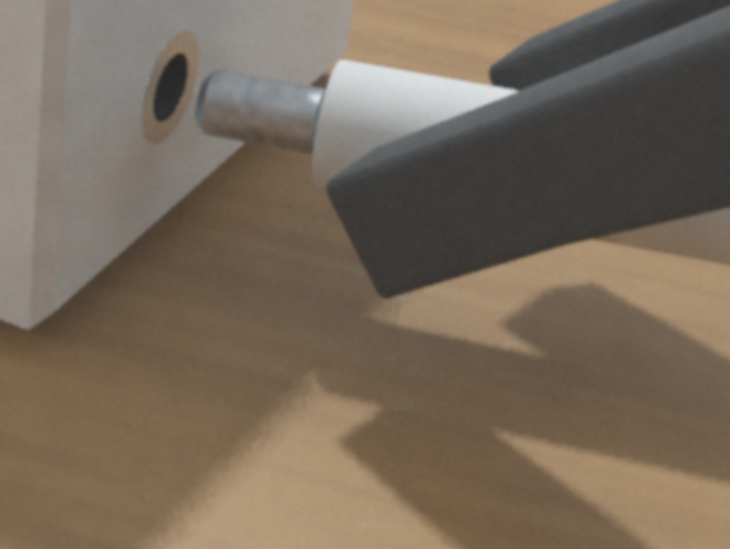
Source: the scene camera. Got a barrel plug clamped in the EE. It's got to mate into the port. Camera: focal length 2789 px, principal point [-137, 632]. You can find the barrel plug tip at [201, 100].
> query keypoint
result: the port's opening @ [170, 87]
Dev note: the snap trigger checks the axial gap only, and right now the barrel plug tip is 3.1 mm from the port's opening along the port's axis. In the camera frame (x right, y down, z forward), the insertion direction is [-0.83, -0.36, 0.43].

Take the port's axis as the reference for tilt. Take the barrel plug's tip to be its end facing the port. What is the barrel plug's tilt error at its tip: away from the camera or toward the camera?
The tip is off by 10° toward the camera.
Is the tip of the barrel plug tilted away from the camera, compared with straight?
No
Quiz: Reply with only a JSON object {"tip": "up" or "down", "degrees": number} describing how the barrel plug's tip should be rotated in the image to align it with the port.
{"tip": "up", "degrees": 7}
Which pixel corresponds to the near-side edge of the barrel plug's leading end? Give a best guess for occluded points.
[197, 98]
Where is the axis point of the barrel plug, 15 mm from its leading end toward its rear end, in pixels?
[375, 132]
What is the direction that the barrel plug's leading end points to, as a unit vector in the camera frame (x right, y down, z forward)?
[-0.93, -0.23, 0.28]
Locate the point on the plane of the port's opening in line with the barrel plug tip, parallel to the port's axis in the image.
[169, 90]
